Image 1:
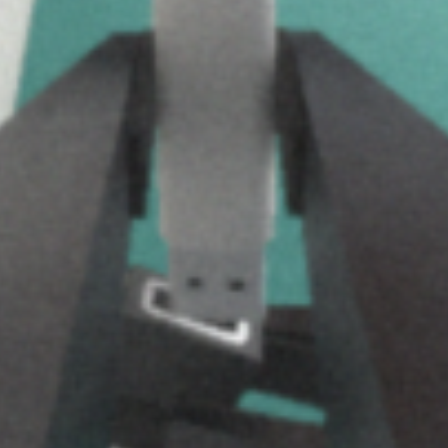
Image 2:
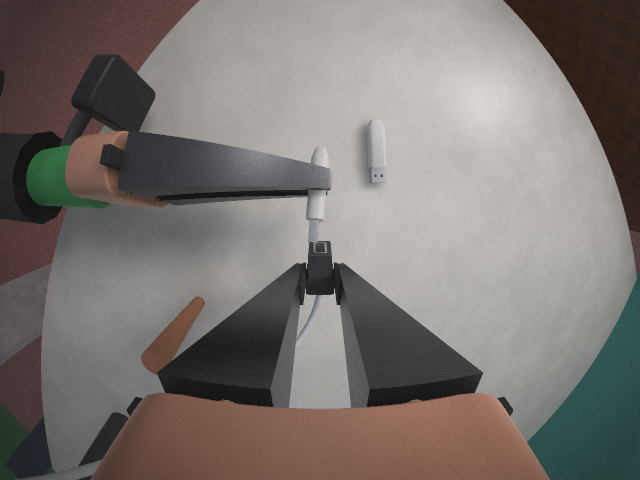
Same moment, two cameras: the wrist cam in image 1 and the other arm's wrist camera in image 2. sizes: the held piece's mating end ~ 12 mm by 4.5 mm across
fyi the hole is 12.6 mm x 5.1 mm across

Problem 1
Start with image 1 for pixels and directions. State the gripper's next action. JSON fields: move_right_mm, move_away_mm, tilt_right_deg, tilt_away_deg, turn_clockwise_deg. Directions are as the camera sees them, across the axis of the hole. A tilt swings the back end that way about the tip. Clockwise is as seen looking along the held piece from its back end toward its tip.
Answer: {"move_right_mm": -2.7, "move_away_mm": 3.2, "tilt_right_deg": 22, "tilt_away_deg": -1, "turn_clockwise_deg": -3}
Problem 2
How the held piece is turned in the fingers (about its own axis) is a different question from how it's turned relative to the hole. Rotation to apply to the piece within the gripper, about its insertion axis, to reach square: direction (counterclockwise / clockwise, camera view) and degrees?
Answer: counterclockwise, 6°
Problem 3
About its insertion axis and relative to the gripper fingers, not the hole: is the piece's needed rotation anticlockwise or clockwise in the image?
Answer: anticlockwise
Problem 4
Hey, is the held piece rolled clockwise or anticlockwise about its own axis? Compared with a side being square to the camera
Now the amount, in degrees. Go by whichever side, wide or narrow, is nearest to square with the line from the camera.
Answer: 6° clockwise
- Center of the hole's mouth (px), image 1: (195, 311)
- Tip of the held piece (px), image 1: (217, 312)
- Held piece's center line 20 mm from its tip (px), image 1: (216, 176)
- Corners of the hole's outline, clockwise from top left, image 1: (154, 285), (239, 314), (237, 337), (149, 307)
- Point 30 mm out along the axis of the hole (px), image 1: (278, 132)
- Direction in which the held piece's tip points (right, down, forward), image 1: [0.01, 0.97, 0.26]
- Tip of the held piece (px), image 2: (313, 242)
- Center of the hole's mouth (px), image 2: (319, 247)
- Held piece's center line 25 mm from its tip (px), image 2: (317, 195)
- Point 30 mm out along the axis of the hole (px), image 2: (319, 192)
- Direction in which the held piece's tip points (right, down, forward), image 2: [-0.08, 1.00, 0.00]
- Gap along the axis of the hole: 3.7 mm
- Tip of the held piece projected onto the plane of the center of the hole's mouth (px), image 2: (313, 249)
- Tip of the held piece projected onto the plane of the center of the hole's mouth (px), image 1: (207, 332)
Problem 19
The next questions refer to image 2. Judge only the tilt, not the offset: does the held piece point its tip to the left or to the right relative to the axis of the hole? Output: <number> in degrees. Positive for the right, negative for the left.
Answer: -5
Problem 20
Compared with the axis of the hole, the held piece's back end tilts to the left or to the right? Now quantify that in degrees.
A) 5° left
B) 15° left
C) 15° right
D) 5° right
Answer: D
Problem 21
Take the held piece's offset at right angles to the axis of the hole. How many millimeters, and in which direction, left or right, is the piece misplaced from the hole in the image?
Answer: 3.7 mm, left
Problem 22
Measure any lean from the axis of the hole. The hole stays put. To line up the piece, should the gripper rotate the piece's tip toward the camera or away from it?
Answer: Rotate the tip 21° away from the camera.
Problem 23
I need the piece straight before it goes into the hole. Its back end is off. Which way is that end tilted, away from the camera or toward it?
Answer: Away from the camera.
